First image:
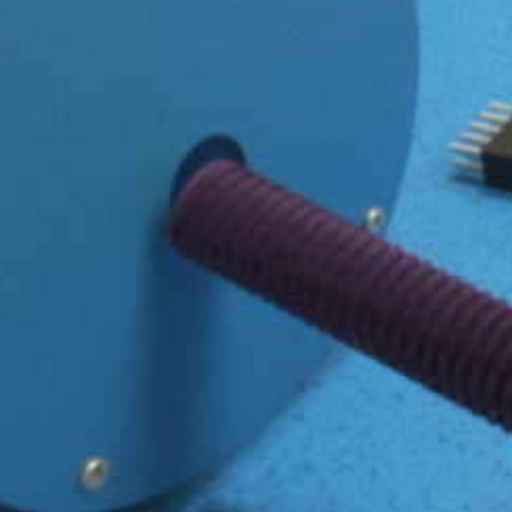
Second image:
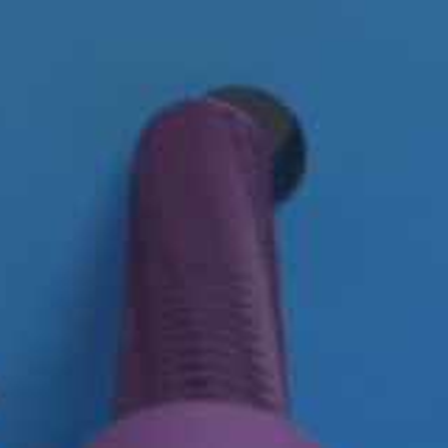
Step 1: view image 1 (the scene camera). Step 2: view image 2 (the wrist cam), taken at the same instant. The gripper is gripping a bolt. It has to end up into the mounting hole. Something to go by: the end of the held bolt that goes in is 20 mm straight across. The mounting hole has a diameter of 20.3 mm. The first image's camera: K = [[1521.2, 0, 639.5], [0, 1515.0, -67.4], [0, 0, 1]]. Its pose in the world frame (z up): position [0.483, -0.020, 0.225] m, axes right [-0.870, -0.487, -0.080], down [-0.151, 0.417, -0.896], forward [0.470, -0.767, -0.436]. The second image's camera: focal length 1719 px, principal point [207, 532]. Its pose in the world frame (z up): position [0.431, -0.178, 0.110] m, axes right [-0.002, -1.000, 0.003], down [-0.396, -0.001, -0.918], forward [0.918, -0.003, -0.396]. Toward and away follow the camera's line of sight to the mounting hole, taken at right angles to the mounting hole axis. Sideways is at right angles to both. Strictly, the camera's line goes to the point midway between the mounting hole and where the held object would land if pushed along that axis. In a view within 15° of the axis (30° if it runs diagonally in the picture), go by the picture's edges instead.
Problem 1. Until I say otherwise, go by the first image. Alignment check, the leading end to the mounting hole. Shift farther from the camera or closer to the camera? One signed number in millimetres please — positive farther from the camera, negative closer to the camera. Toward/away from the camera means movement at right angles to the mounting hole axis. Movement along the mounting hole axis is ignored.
4

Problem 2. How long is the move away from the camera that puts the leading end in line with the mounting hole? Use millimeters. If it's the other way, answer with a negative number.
4

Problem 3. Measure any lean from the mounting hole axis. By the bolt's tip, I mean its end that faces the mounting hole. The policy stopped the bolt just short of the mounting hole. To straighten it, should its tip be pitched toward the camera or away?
Its tip should be pitched away from the camera.

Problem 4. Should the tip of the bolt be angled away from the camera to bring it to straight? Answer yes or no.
yes

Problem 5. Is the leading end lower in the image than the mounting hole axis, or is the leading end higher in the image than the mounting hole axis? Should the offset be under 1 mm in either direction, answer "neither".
lower

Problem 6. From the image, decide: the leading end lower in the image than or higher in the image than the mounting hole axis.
lower

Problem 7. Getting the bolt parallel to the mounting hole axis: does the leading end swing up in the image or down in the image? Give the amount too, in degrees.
9 degrees down

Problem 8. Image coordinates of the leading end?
[203, 206]

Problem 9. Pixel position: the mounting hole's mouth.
[209, 186]

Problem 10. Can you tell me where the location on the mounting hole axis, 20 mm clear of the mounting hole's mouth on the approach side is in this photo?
[289, 211]

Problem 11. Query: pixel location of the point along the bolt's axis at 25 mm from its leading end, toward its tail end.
[308, 261]

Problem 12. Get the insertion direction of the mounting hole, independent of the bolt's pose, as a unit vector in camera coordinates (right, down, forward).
[-0.87, -0.15, 0.47]

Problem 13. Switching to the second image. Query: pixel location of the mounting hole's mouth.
[237, 155]

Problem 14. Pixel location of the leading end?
[200, 159]

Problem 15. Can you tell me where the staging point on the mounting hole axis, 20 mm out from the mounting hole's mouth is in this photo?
[240, 184]

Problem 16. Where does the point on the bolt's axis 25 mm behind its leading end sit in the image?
[200, 236]

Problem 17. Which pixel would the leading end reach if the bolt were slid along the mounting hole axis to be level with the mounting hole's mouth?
[200, 154]

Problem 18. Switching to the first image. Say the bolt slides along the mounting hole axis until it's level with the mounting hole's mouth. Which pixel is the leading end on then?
[189, 201]
